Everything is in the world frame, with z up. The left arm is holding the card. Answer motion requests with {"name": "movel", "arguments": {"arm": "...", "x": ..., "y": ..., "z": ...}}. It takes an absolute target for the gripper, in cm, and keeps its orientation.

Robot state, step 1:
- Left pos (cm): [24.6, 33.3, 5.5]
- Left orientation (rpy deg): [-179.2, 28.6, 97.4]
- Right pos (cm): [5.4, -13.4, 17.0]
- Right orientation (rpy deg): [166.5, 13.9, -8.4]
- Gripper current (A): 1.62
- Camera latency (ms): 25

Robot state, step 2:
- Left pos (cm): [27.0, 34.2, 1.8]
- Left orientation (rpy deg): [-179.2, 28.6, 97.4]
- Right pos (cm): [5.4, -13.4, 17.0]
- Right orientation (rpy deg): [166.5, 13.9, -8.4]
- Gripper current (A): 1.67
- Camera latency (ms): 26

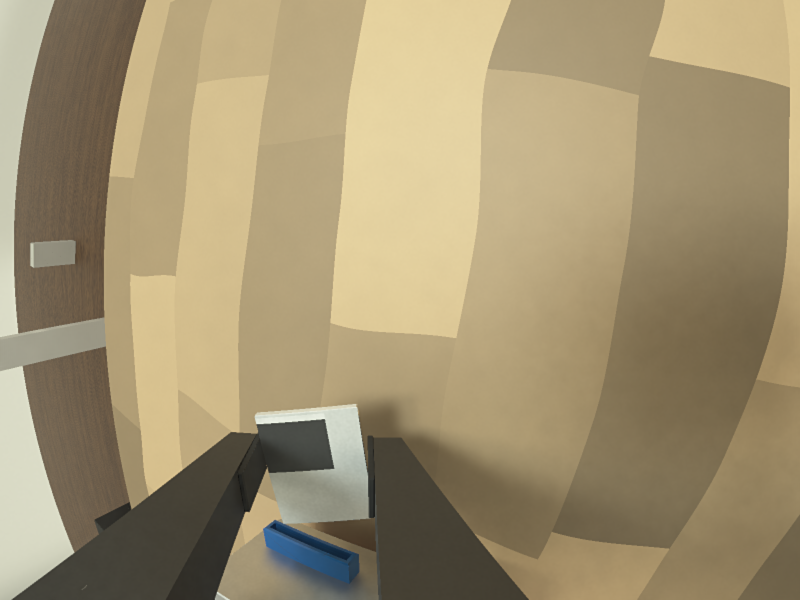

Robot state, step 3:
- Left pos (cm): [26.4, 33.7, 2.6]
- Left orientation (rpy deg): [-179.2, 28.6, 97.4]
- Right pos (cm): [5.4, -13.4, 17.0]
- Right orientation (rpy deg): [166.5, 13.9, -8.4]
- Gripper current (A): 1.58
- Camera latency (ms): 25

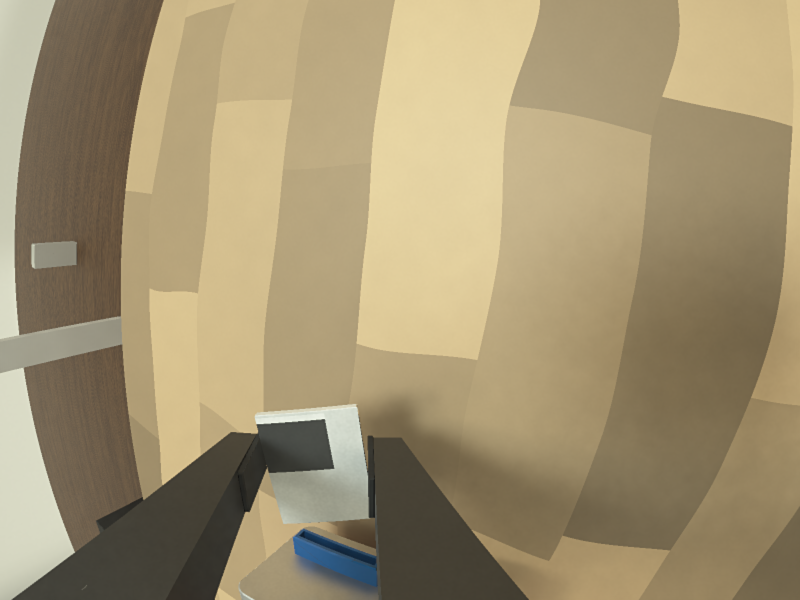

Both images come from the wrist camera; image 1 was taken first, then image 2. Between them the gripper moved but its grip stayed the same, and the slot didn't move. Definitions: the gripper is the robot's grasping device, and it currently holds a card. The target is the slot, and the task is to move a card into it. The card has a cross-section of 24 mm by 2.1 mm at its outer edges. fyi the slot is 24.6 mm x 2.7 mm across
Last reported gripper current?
1.58 A
